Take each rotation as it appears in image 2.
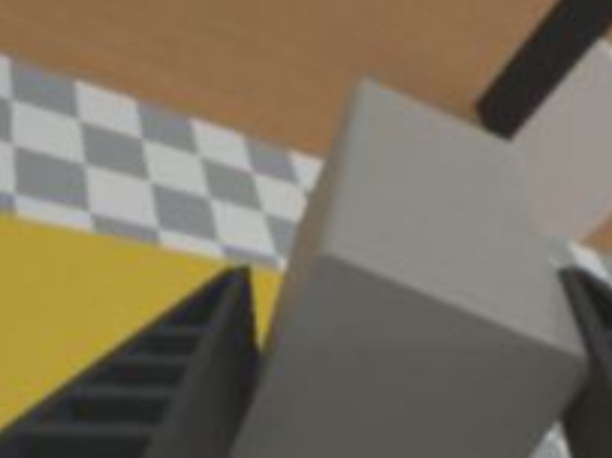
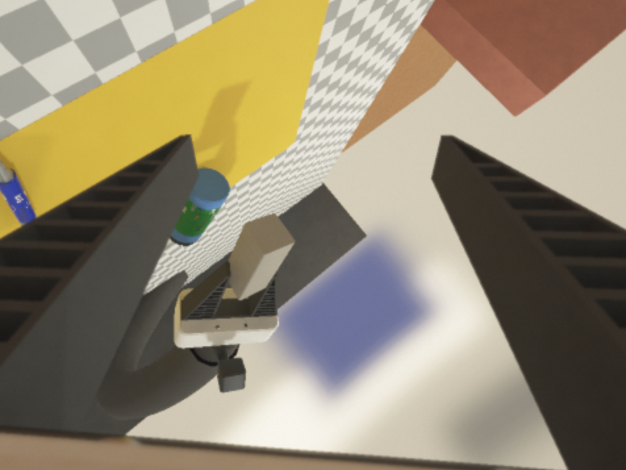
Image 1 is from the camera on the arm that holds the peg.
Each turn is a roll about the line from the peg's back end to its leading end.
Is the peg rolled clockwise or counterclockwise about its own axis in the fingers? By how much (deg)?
counterclockwise, 24.3°
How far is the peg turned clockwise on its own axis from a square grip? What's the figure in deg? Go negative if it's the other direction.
-24.3
